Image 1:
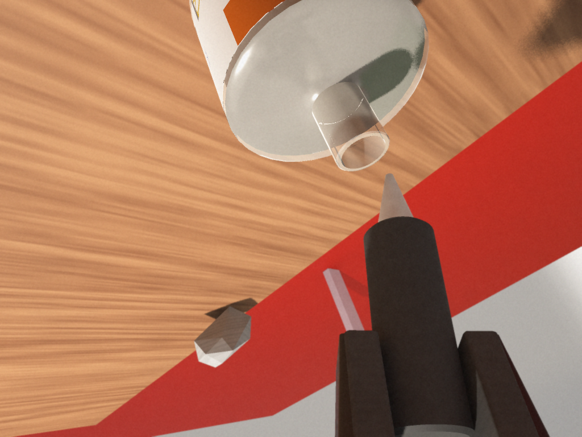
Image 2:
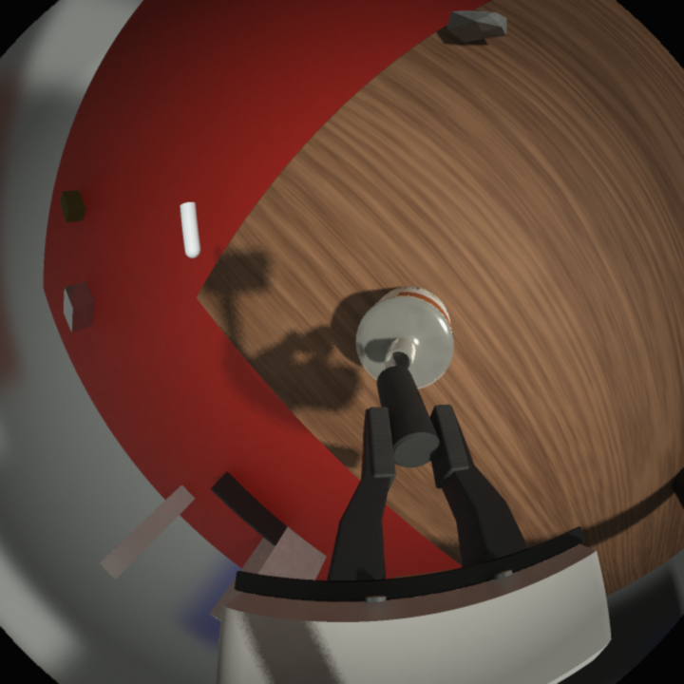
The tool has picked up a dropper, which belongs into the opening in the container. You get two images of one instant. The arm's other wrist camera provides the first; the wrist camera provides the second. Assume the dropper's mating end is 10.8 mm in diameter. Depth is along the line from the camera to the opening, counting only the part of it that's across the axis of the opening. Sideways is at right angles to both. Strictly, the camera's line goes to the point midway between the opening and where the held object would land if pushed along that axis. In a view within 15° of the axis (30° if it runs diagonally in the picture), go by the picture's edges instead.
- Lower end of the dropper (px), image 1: (389, 175)
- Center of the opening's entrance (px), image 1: (363, 152)
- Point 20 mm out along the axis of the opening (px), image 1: (393, 209)
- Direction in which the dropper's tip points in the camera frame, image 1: [0.01, -0.82, 0.57]
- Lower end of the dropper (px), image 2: (388, 362)
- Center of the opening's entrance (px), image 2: (398, 362)
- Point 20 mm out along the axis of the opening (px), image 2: (393, 378)
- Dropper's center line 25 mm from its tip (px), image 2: (396, 387)
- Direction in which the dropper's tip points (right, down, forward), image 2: [0.01, -0.40, 0.92]
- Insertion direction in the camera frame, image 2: [0.34, -0.32, 0.89]
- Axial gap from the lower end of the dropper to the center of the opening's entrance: 8 mm
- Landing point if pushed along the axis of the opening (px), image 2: (390, 356)
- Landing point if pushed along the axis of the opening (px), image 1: (377, 155)
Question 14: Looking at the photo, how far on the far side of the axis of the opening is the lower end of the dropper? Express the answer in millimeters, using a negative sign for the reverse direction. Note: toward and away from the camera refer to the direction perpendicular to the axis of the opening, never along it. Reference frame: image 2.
-1
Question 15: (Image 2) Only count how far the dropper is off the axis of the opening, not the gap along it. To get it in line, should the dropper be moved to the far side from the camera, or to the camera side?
To the far side from the camera, 1 mm.
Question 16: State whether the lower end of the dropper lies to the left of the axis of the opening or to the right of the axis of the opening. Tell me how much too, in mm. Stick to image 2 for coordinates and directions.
5 mm left
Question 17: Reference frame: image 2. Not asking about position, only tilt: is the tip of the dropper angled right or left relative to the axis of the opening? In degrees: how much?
19° left
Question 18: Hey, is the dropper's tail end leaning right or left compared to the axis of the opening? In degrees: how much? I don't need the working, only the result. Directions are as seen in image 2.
19° right
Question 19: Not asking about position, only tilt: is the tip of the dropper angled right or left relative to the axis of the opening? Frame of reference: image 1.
Right
